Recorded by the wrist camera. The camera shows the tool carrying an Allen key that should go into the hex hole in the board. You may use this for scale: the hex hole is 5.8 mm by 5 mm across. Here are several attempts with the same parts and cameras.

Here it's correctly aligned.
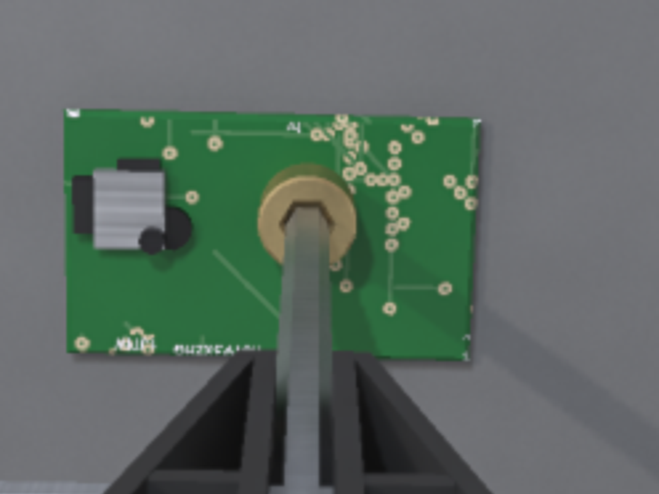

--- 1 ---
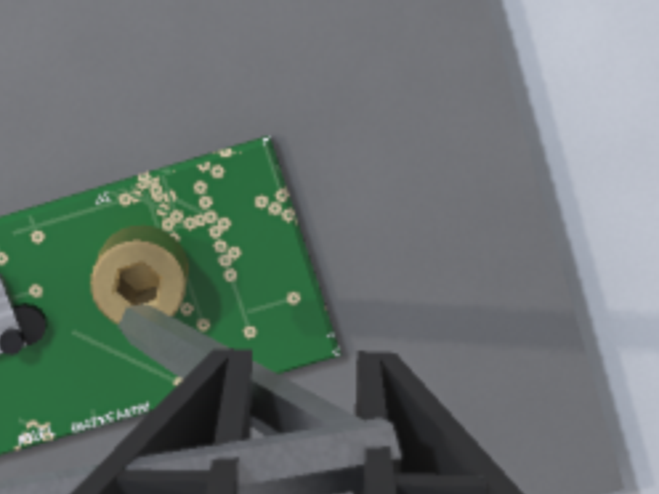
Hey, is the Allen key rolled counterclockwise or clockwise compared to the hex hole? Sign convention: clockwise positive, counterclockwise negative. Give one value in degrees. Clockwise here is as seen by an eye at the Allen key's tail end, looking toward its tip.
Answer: 13
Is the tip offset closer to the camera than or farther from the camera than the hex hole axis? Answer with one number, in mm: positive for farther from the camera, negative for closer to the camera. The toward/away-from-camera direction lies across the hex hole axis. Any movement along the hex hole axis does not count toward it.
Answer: 0
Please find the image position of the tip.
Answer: (138, 323)
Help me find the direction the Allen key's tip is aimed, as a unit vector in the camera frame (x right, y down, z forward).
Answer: [-0.31, -0.05, 0.95]
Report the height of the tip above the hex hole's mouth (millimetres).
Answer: 12 mm

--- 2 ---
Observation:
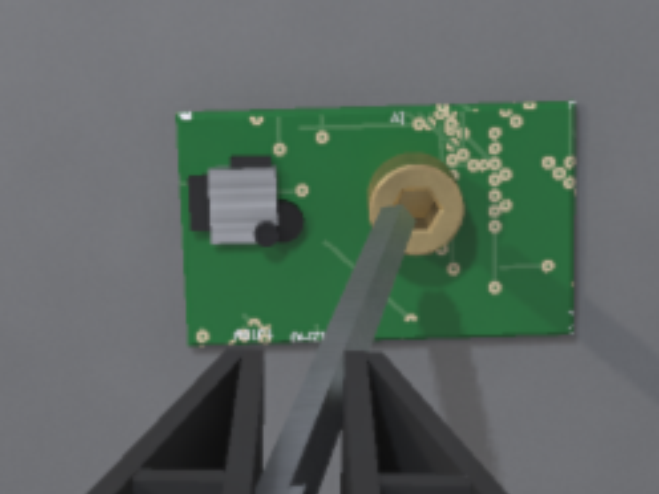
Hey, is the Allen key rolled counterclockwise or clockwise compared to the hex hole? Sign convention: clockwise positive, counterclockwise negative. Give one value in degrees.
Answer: -8
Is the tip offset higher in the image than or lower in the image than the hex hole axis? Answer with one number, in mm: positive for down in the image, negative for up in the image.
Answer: -1
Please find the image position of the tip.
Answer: (395, 222)
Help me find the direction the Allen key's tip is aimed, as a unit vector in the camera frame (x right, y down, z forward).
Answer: [0.14, -0.26, 0.96]
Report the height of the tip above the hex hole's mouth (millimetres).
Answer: 9 mm

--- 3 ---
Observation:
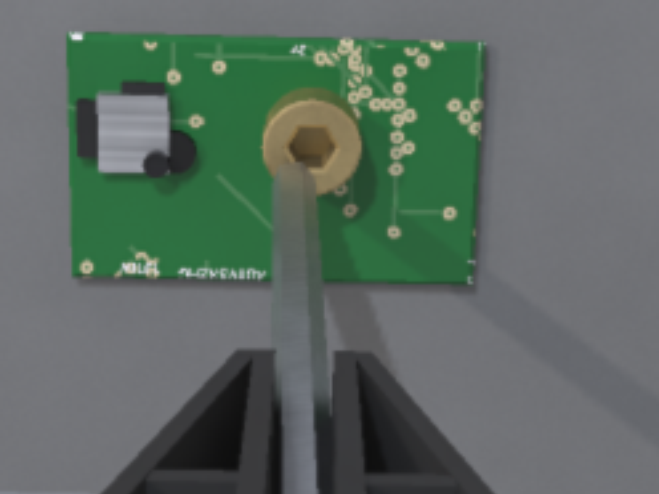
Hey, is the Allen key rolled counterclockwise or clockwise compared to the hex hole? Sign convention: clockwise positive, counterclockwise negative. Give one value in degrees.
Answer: -10
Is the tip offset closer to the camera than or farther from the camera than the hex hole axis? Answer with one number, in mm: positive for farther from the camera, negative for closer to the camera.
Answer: 3
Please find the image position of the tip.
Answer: (293, 179)
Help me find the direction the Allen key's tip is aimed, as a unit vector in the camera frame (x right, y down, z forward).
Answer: [-0.04, -0.35, 0.94]
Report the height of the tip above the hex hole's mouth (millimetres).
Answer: 3 mm
